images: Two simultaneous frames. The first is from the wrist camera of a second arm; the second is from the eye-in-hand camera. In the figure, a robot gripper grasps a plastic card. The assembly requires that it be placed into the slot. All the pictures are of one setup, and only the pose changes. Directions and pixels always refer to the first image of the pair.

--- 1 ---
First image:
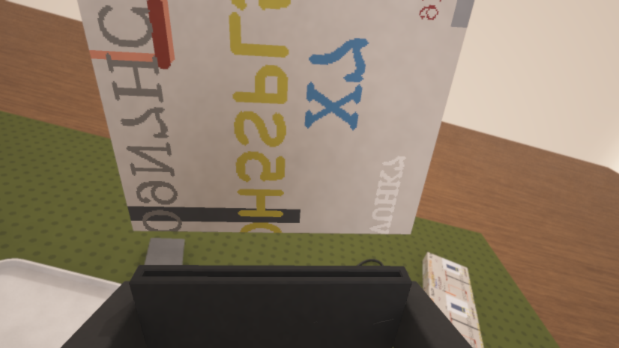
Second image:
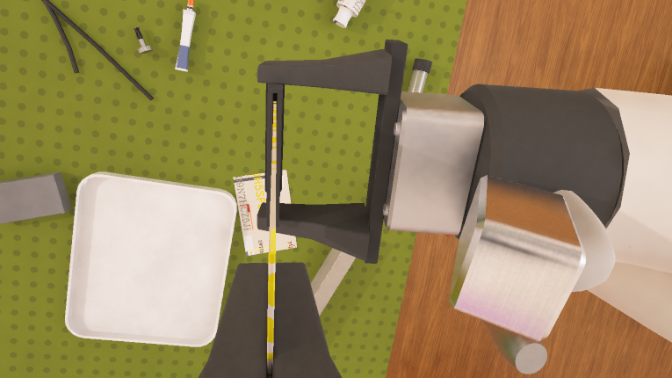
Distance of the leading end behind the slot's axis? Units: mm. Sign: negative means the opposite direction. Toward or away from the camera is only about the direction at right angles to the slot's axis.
0.0
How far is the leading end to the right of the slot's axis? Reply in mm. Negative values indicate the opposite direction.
0.0
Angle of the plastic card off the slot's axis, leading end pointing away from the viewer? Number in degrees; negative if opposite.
0
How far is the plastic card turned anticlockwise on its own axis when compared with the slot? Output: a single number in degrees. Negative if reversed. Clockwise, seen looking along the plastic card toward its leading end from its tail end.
0
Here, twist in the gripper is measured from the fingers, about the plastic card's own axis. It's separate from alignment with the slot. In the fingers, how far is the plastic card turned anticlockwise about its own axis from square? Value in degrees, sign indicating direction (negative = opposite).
0
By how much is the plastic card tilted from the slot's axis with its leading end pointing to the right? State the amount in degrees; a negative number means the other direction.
0

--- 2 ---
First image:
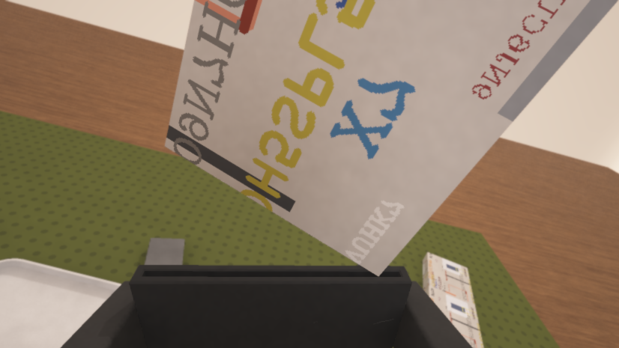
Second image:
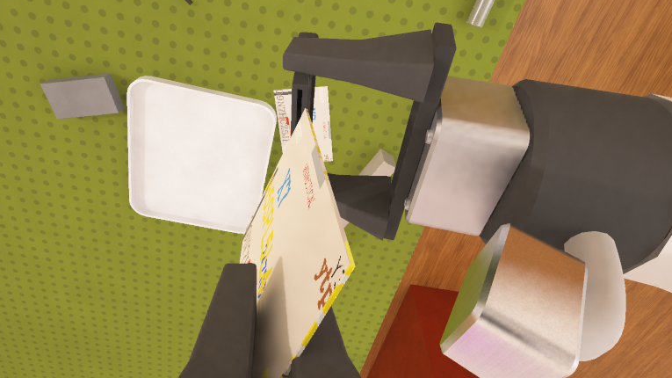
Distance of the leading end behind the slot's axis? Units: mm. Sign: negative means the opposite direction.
+7.3
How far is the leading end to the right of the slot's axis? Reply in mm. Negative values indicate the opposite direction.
-1.7
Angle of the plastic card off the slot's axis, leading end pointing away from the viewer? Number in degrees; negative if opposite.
+8
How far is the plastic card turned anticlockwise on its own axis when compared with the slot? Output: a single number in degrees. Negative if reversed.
-23
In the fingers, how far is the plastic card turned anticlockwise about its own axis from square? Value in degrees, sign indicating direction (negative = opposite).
-23
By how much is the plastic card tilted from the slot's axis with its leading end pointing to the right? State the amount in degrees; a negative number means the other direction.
-19

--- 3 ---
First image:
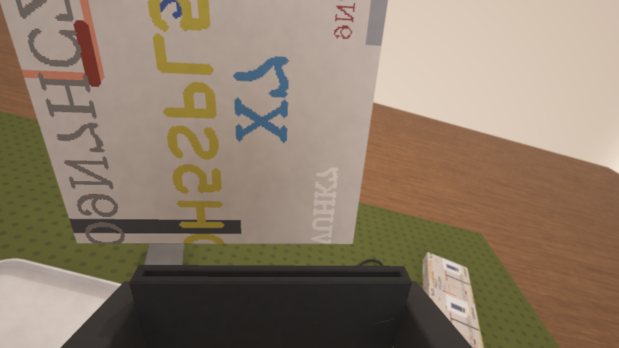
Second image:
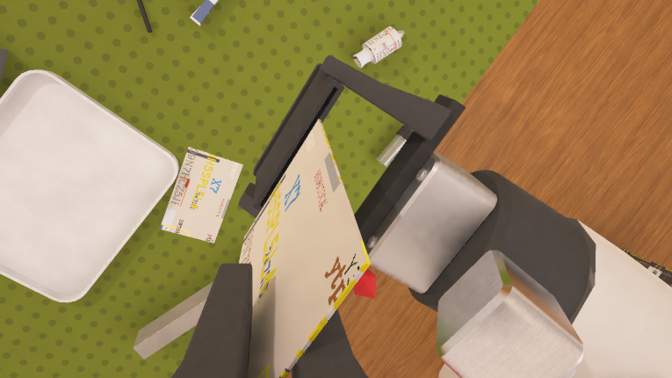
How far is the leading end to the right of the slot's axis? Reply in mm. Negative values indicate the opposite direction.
-11.2
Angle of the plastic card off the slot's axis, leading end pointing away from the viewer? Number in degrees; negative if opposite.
-3
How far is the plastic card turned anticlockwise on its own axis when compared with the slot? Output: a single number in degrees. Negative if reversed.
0
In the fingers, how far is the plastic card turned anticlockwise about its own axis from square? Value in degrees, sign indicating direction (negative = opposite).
-29
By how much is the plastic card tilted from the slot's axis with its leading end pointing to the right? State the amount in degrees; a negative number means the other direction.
0

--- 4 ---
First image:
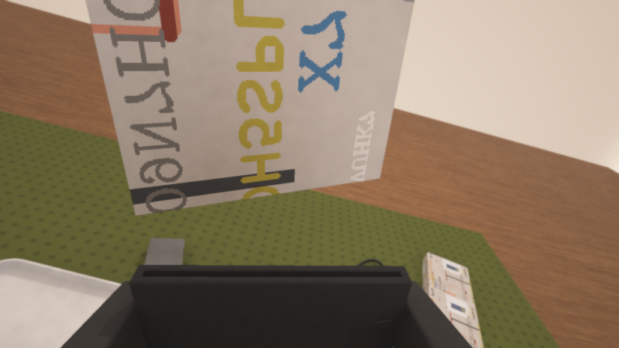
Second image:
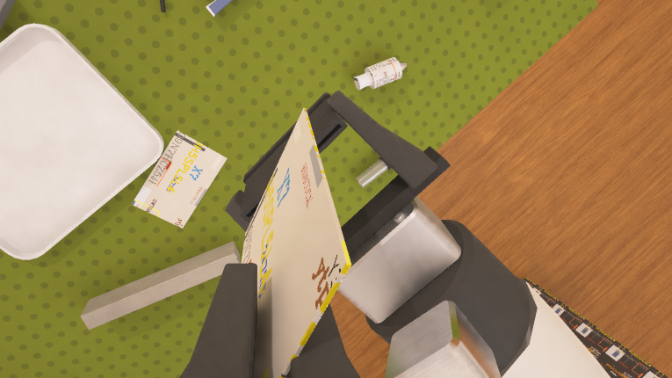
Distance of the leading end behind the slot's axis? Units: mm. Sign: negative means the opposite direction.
+9.2
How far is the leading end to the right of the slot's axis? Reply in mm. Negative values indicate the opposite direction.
-0.7
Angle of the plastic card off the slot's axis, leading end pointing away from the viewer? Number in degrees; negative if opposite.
0
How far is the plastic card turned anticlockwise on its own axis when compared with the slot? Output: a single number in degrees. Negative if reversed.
+19
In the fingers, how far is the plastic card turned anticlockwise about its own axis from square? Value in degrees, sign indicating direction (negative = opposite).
-22
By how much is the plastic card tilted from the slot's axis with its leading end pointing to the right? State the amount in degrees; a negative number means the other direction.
0
